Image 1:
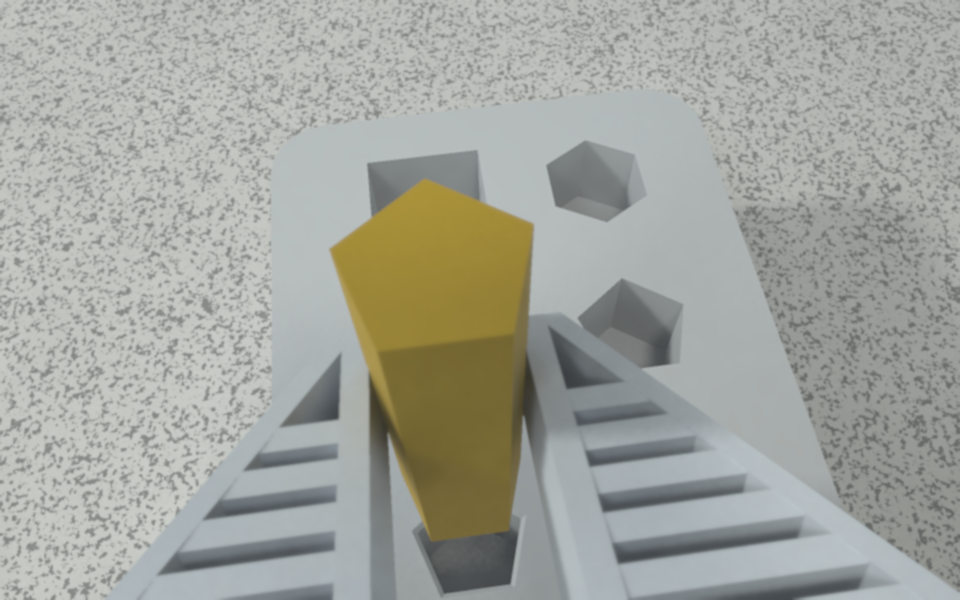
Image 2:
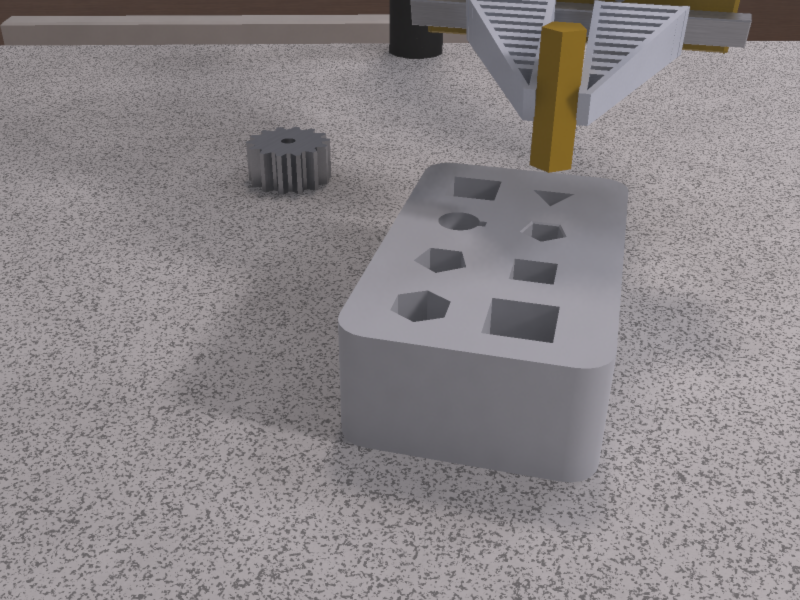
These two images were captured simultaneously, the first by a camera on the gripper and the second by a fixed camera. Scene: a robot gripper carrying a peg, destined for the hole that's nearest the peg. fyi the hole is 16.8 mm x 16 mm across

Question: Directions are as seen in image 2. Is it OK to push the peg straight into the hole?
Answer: Yes. It's lined up and straight, so guide it straight in.
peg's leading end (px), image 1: (463, 484)
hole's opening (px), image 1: (471, 541)
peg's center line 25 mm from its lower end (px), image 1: (453, 407)
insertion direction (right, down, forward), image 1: [0.02, 0.51, 0.86]
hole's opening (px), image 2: (543, 230)
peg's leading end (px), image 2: (550, 164)
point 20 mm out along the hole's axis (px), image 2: (548, 184)
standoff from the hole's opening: 28.1 mm
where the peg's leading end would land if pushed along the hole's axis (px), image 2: (544, 231)
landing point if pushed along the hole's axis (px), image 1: (470, 540)
